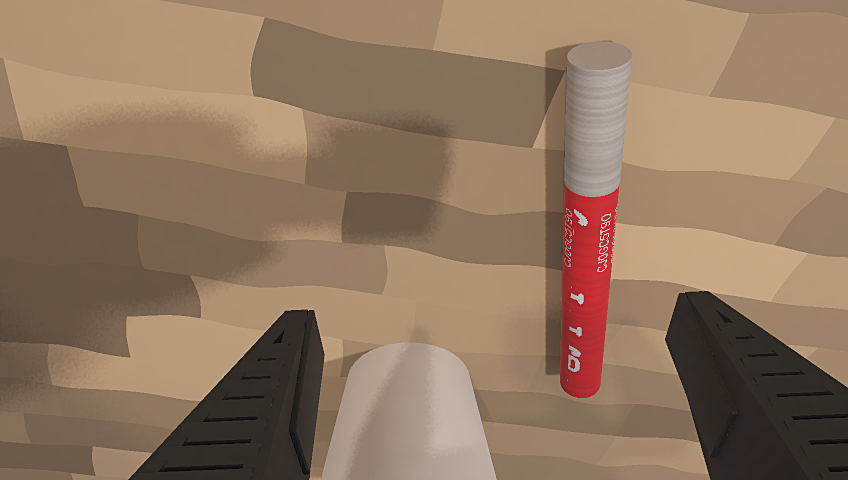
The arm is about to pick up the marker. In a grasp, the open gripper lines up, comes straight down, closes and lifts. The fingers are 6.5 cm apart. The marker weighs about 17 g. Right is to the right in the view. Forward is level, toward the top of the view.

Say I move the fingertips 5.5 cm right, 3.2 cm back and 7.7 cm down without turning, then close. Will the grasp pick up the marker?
Yes.

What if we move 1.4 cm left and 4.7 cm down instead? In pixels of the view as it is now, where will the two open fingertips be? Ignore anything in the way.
(280, 182) and (550, 169)

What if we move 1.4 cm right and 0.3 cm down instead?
(393, 321) and (738, 305)

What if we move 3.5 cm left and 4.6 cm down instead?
(195, 187) and (466, 173)
